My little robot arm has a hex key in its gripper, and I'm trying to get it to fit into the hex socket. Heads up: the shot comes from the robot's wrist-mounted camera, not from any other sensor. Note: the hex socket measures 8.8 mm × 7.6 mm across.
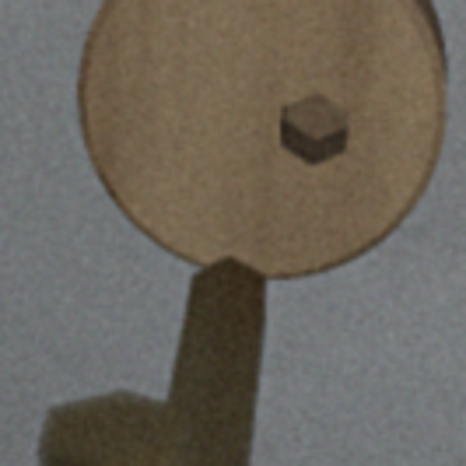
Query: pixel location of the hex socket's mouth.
(314, 129)

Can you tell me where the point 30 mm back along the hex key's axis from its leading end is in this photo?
(207, 438)

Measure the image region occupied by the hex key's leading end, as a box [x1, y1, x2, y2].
[198, 260, 262, 322]

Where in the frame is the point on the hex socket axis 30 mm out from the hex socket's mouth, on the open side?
(296, 222)

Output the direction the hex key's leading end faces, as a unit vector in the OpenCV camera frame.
[0.00, -0.49, 0.87]

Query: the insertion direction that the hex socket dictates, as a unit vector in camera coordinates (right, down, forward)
[0.04, -0.46, 0.89]

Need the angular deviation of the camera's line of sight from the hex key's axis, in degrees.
24 degrees

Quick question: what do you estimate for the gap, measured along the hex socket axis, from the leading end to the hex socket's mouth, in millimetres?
33.0 mm

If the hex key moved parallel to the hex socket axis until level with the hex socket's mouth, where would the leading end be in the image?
(258, 182)

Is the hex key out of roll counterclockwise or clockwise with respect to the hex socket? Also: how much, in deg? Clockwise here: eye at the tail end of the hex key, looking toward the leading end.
counterclockwise, 4 degrees

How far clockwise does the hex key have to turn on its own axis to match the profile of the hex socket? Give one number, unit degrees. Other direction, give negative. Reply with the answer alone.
4

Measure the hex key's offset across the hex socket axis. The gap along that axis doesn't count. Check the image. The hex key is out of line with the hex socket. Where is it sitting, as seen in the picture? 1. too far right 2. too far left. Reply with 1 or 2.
2

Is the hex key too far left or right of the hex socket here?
left

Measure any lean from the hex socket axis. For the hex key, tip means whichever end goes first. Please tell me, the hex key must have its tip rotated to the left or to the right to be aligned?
To the right.

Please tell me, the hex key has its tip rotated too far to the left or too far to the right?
Too far to the left.

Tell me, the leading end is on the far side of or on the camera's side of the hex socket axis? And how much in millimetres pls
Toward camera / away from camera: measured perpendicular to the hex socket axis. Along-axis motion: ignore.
far side, 7.5 mm

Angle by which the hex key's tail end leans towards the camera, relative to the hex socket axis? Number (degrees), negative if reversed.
-1

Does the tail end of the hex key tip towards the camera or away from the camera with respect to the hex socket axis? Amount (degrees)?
away, 1 degree
